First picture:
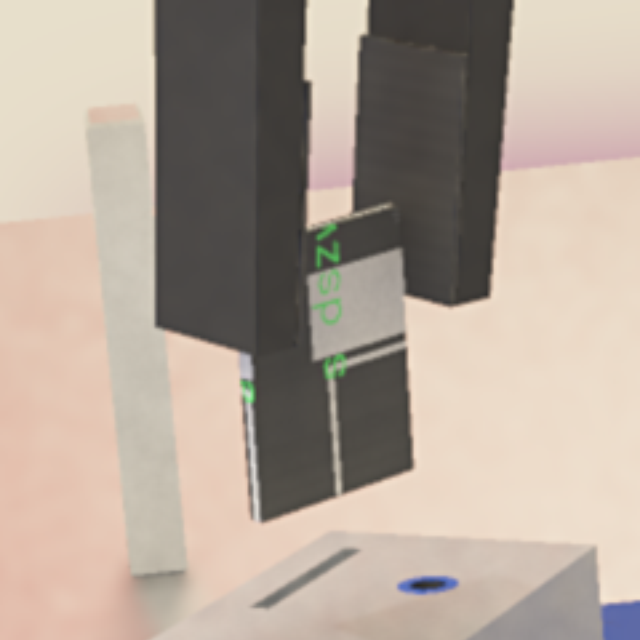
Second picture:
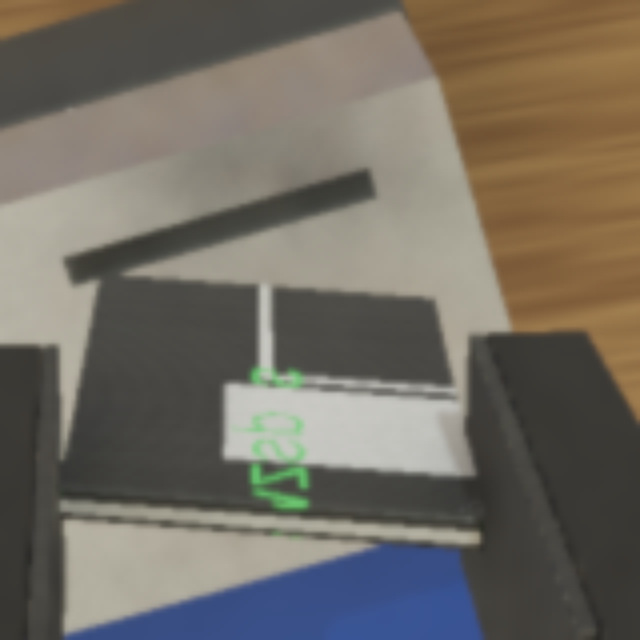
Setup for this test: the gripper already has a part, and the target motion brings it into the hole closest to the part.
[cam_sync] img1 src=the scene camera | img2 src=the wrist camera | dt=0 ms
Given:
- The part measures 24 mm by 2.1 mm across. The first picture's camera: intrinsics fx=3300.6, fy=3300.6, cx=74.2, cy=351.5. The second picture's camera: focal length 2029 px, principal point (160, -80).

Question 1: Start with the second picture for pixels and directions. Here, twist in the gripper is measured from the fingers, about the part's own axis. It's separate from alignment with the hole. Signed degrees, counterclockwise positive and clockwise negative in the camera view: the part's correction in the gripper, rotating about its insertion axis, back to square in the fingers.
4°
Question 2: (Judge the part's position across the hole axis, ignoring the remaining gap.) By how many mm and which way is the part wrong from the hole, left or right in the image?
2.9 mm right
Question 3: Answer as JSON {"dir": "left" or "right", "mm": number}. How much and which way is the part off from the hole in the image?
{"dir": "right", "mm": 2.9}
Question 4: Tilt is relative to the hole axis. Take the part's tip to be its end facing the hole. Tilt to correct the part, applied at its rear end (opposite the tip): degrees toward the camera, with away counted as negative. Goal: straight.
3°
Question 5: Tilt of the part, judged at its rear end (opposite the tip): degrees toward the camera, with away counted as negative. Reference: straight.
-3°
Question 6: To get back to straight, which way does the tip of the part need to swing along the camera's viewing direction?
Away from the camera
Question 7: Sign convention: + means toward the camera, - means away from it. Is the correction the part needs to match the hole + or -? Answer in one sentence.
The correction is +.
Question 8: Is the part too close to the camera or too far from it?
Too far
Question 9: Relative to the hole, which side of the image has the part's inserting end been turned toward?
Right
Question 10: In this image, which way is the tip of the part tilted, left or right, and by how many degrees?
Right, 2 degrees
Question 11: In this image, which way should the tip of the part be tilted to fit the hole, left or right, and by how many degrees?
Left, 2 degrees
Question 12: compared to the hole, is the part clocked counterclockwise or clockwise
clockwise
